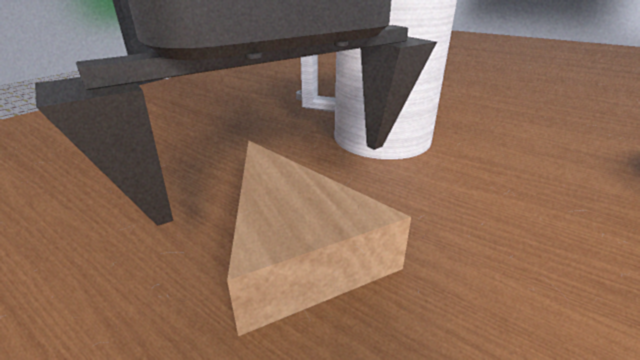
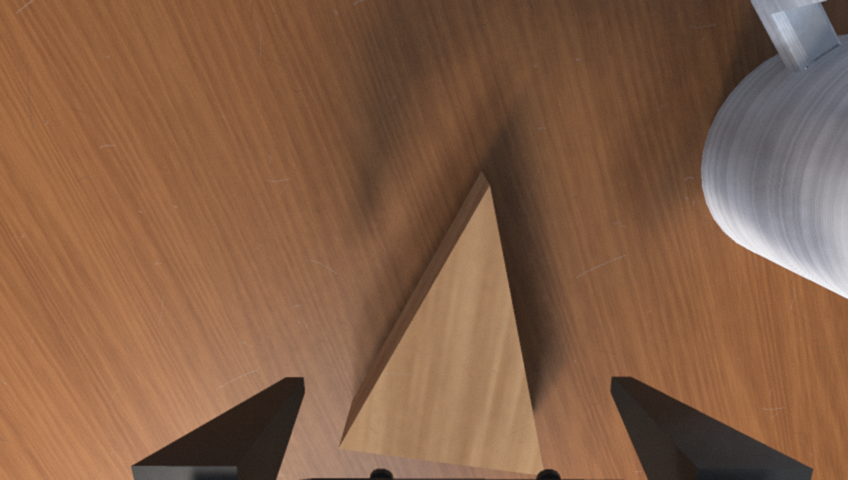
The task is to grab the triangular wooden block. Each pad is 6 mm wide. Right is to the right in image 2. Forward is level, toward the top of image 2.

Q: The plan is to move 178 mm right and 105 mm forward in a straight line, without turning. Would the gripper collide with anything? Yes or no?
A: Yes
